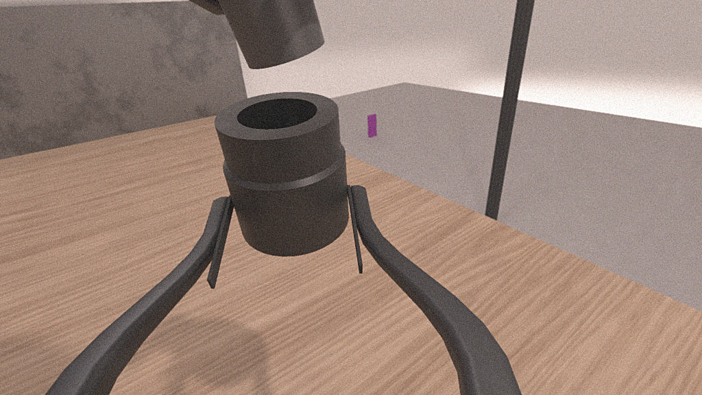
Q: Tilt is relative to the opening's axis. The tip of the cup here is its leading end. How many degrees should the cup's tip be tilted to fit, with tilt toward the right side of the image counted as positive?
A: -12.6°
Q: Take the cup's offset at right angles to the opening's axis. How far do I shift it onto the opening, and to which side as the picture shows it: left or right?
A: 5 mm to the left
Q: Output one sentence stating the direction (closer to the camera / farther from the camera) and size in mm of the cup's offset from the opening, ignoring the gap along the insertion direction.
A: The cup is 3 mm closer to the camera.
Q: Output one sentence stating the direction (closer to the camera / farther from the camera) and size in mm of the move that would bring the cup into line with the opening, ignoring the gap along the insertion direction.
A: Move it 3 mm farther from the camera.
